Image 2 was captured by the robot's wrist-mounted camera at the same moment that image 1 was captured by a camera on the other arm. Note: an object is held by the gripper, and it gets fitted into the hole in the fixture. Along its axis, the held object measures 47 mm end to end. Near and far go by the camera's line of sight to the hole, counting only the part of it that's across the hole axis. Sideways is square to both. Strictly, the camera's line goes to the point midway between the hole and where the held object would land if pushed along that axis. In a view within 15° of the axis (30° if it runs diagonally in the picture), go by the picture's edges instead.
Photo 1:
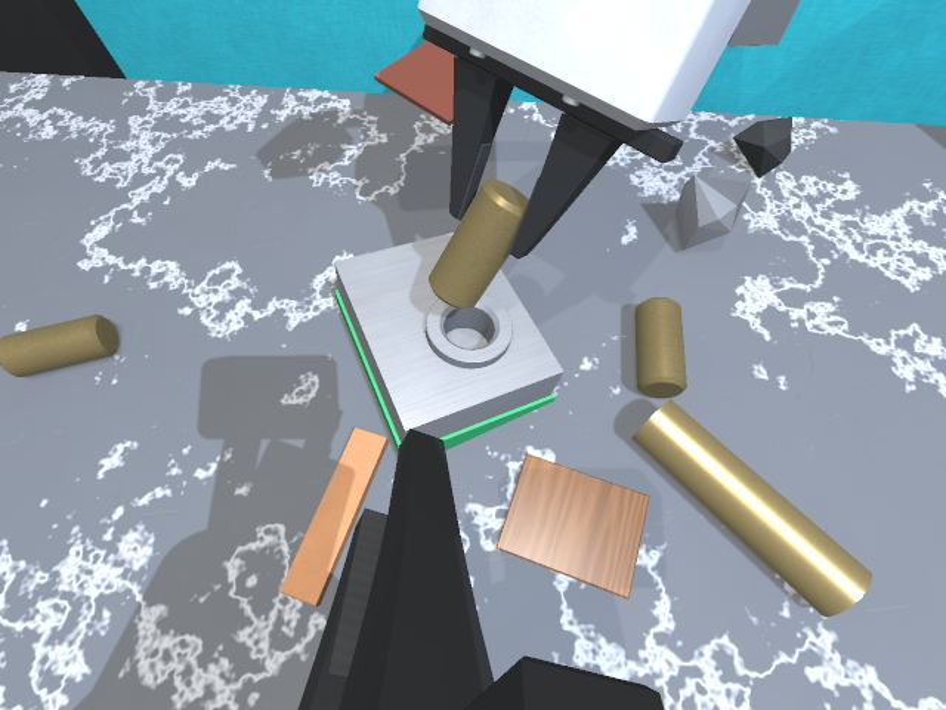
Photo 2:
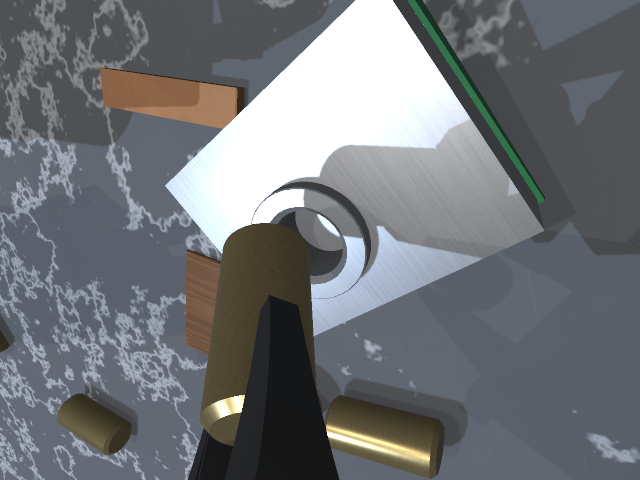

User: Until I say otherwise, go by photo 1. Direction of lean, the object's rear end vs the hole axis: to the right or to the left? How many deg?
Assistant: right, 20°
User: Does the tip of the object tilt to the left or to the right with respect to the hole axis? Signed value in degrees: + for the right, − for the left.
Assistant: -20
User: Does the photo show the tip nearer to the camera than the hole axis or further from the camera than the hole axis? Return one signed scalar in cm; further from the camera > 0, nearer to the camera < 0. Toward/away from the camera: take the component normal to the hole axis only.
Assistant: -0.13
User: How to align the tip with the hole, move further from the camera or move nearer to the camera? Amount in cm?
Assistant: further, 0.13 cm
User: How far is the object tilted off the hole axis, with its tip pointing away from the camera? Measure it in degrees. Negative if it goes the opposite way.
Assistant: -21
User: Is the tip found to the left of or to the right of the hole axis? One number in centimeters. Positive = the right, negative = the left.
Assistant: -1.02
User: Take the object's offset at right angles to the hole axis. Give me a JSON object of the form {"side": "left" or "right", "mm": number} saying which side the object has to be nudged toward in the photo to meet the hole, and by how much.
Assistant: {"side": "right", "mm": 10.2}
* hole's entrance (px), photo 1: [469, 324]
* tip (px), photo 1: [450, 293]
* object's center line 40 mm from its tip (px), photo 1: [502, 211]
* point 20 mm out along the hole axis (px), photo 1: [475, 296]
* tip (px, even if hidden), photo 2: [266, 248]
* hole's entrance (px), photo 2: [305, 247]
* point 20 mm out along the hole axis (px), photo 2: [279, 280]
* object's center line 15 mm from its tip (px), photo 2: [264, 294]
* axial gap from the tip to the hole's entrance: 2.10 cm
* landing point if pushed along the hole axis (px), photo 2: [296, 217]
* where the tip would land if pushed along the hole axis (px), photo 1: [446, 322]
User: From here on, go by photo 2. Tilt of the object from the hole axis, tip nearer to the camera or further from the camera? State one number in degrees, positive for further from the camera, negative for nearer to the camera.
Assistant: -1
